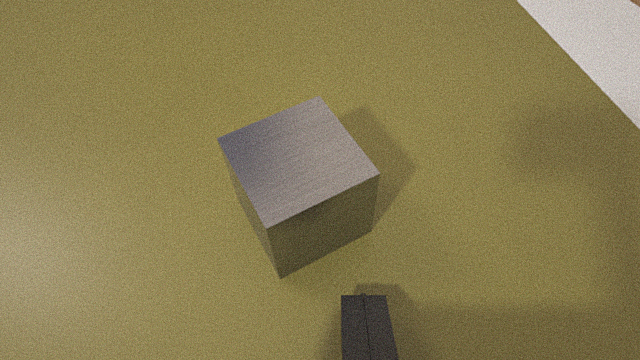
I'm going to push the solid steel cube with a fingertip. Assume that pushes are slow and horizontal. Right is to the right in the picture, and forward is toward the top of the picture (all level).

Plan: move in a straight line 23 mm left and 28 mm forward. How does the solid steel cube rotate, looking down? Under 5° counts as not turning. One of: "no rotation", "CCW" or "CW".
CW

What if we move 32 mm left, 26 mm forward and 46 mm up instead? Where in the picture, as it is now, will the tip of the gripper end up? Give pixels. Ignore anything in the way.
(257, 168)

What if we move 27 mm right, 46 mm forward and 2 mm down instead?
(423, 195)
